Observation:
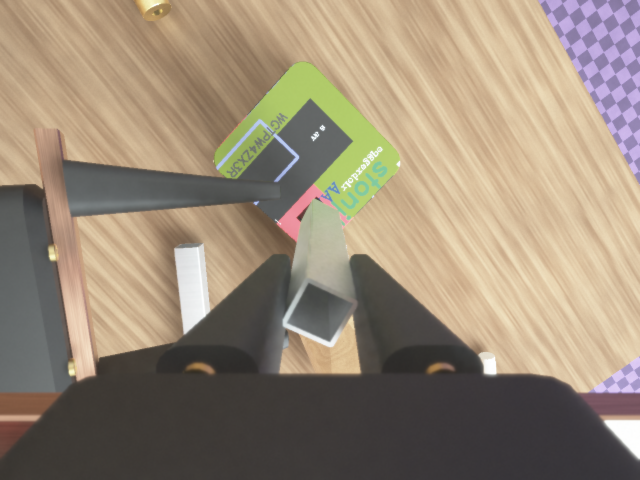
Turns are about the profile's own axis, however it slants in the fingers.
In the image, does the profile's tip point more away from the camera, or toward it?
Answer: away
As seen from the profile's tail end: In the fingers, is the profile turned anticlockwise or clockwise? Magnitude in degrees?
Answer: clockwise, 27 degrees
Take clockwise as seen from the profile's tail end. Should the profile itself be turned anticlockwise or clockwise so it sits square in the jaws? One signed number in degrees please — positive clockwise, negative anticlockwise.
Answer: -27
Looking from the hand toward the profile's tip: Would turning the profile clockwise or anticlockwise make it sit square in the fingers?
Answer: anticlockwise
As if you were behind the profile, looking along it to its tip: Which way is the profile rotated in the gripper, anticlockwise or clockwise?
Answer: clockwise
